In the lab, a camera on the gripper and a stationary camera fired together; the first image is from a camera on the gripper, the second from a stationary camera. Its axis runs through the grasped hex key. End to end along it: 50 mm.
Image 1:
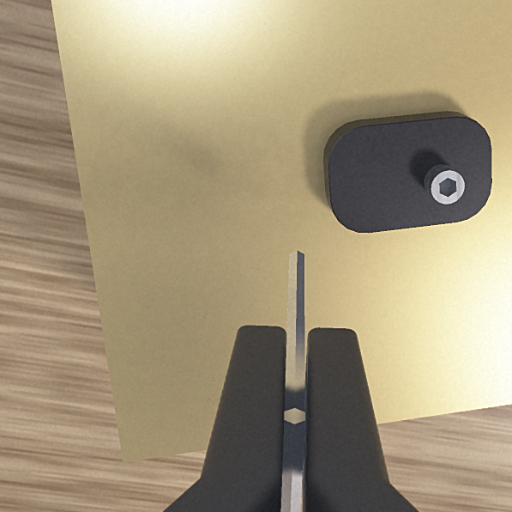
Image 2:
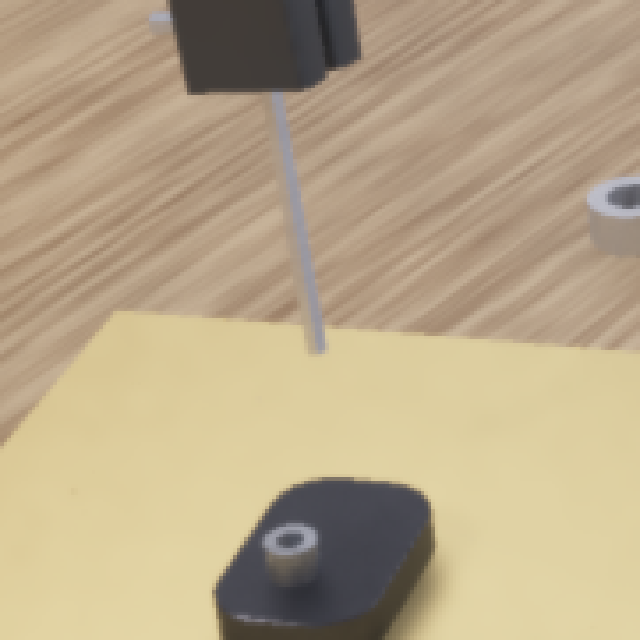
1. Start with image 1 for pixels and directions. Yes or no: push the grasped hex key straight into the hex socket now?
No. Swing the grasped hex key's back end 8° to the right and 7° toward the top of the picture, pivoting on its tip. Turn it 6° anticlockwise, as seen from its back end. Shift the grasped hex key 32.5 mm to the right and 9.9 mm toward the top of the picture. Then guide it straight in.
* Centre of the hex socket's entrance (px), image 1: [447, 187]
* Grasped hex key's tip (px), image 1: [296, 257]
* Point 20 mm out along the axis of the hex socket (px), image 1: [482, 218]
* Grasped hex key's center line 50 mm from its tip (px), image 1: [294, 433]
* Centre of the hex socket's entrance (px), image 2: [290, 539]
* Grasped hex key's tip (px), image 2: [317, 352]
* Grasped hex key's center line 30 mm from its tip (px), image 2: [281, 148]
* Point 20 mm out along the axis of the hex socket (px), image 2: [271, 408]
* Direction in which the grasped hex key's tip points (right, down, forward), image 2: [0.16, 0.96, 0.23]
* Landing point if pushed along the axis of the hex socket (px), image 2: [324, 407]
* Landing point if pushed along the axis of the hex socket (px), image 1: [290, 241]
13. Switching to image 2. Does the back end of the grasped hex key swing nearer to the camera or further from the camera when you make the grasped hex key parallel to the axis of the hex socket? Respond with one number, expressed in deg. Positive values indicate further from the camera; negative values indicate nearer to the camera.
-11
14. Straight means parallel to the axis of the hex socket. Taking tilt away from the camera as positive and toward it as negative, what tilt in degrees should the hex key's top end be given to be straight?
-11°
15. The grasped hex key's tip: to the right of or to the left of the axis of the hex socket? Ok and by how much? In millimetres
Right, 7.1 mm
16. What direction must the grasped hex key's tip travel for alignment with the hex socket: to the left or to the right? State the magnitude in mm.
Left, 7.1 mm
